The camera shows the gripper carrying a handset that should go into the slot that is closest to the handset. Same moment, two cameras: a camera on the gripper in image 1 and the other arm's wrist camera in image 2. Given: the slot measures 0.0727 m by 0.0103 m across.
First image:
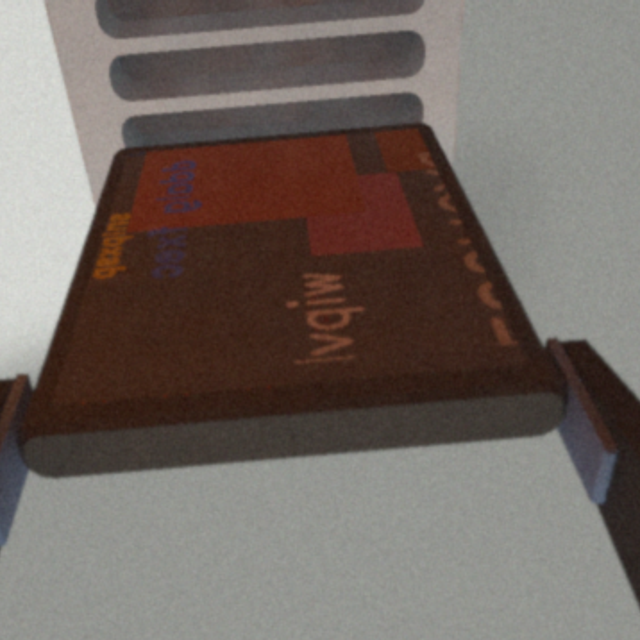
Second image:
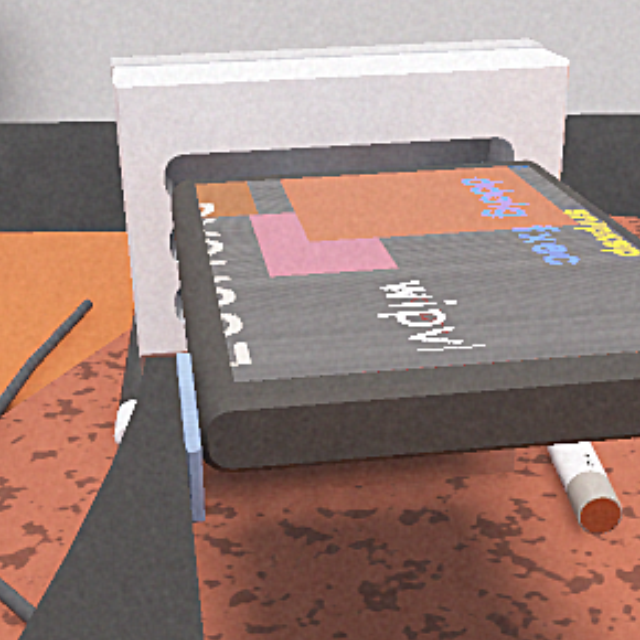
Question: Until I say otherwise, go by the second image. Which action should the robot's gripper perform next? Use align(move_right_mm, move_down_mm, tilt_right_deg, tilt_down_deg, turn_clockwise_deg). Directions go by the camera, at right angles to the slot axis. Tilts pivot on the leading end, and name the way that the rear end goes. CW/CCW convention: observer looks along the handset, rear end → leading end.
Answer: align(-0.2, 0.1, 0, 0, 0)
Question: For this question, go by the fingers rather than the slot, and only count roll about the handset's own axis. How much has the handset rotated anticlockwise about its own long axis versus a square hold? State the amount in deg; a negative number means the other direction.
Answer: 1
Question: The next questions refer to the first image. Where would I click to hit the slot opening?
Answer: (273, 125)
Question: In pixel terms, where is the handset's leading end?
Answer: (274, 154)
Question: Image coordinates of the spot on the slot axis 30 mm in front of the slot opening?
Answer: (276, 174)
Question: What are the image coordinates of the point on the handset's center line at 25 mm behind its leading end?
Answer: (277, 200)
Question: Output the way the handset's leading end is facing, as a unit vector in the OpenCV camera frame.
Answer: [-0.06, -0.65, 0.76]
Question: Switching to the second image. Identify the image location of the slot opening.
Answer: (342, 170)
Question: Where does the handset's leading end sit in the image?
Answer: (359, 192)
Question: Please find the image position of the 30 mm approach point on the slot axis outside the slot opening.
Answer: (369, 210)
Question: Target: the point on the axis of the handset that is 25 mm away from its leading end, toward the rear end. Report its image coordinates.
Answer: (385, 230)
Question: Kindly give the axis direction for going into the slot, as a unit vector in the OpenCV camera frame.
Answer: [-0.13, -0.45, 0.88]
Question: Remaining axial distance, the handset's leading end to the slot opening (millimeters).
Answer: 18 mm
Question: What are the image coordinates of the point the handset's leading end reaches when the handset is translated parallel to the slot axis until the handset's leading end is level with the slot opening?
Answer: (343, 170)
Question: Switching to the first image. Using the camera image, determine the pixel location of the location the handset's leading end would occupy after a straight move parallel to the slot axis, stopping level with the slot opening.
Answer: (272, 126)
